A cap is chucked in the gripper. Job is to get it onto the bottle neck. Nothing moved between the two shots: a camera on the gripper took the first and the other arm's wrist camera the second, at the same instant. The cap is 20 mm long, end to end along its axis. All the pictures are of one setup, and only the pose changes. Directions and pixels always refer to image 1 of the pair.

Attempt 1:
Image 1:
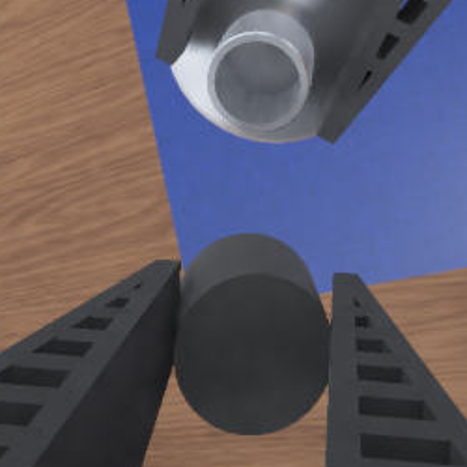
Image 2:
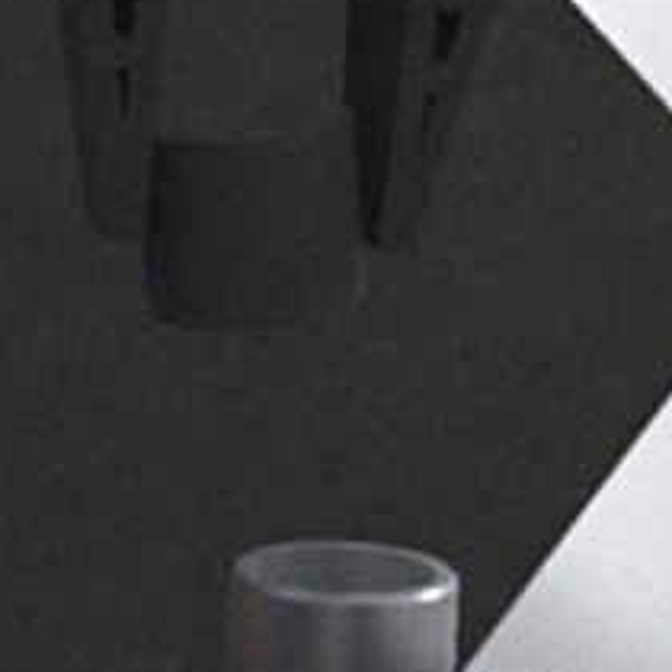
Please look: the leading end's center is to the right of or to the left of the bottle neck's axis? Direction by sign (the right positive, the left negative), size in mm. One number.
8.7
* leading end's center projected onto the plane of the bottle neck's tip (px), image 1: (259, 242)

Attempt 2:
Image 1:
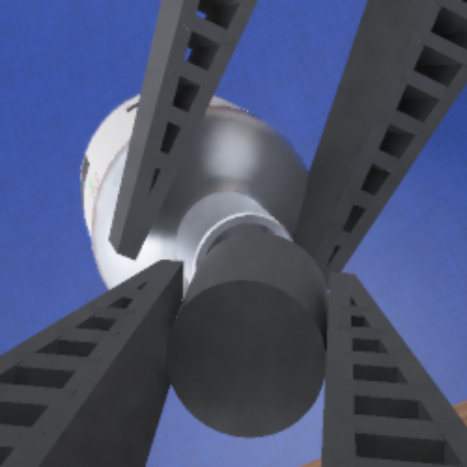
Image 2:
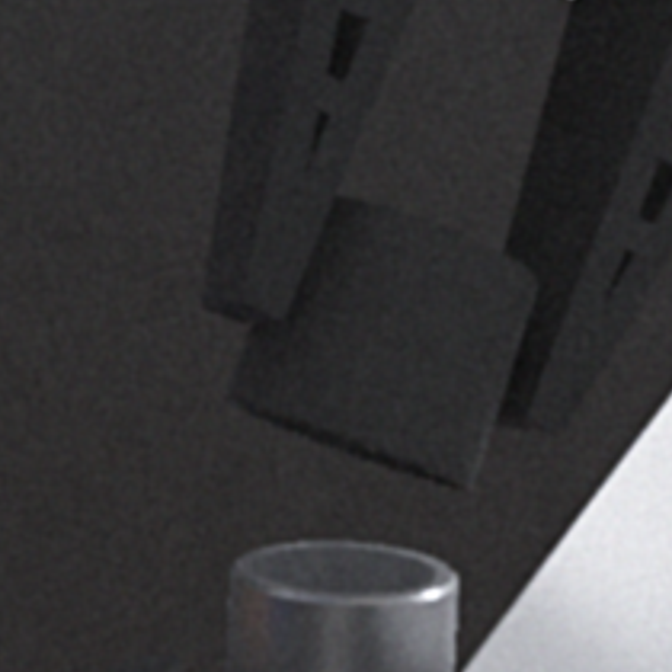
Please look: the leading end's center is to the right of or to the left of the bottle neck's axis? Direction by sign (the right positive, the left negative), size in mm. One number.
-0.3
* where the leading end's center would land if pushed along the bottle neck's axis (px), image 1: (244, 281)

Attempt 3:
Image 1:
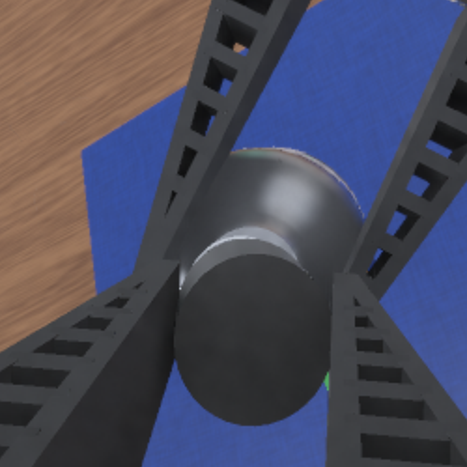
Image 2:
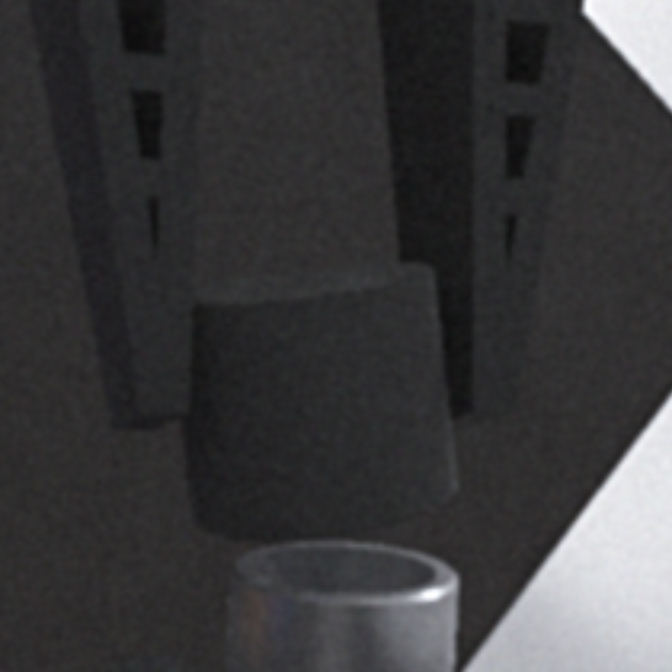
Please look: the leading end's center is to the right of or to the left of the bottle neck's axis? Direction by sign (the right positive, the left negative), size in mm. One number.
1.7
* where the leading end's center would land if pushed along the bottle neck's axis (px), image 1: (249, 305)
